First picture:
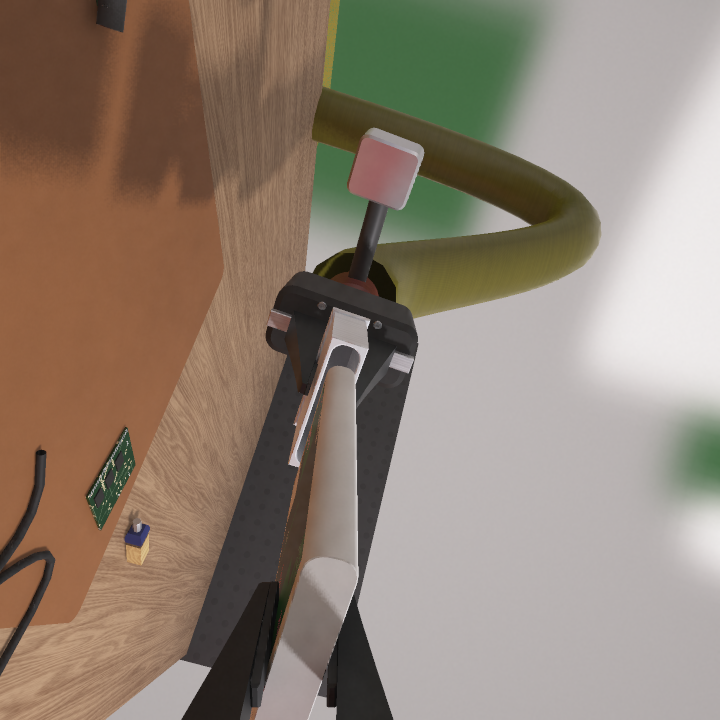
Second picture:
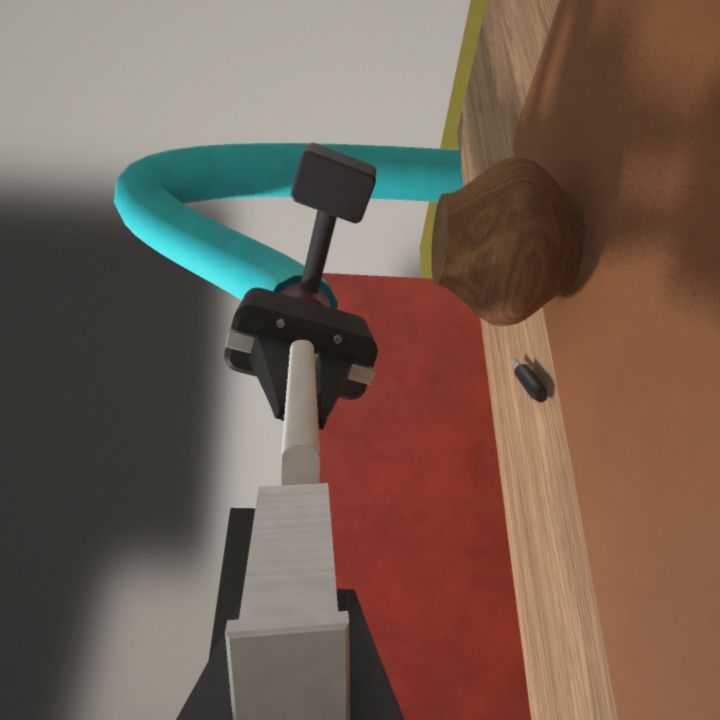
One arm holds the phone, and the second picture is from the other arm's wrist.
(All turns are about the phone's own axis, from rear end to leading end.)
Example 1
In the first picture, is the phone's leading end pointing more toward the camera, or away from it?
Away

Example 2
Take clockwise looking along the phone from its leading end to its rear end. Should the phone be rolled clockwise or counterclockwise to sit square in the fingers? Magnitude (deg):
Clockwise, 15°

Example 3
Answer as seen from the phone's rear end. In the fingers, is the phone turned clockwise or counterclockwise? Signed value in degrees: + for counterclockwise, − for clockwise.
-15

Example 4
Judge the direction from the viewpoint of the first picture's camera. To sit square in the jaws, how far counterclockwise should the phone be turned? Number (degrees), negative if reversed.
15
